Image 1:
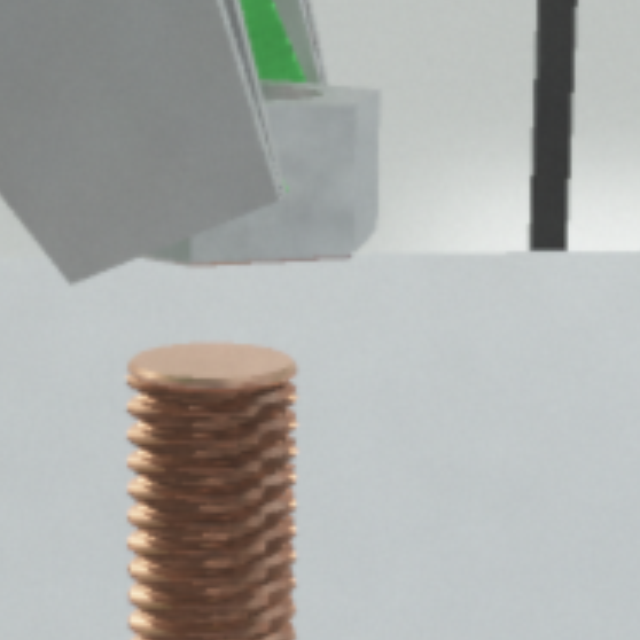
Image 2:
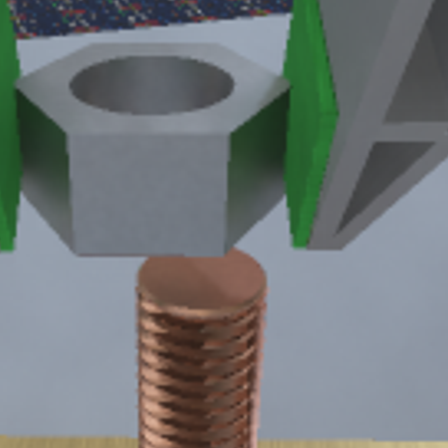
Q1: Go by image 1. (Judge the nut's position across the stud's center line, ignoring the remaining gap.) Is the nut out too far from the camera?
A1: Yes

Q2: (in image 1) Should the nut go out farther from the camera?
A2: No

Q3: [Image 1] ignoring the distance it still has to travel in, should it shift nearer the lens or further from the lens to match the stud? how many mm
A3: nearer the lens, 4 mm

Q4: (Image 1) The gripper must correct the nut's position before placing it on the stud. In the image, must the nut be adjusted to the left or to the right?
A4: To the left
